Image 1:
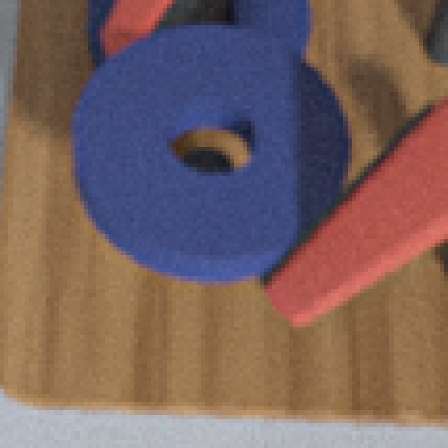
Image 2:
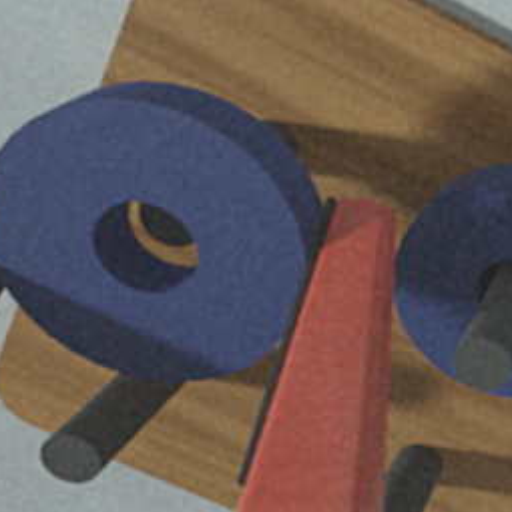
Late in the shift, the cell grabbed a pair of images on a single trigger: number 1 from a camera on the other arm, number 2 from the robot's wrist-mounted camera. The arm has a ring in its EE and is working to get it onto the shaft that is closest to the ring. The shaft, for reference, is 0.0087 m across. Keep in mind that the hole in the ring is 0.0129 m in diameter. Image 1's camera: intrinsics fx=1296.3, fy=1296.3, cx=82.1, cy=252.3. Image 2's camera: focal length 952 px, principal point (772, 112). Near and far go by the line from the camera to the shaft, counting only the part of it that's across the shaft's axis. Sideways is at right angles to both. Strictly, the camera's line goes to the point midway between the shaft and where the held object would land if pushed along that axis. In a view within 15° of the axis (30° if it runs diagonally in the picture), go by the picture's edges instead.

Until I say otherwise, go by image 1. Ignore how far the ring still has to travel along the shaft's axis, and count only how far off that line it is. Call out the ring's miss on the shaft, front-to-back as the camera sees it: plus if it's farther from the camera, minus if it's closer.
+1.1 mm
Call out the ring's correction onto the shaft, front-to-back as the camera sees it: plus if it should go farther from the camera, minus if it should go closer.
-1.1 mm
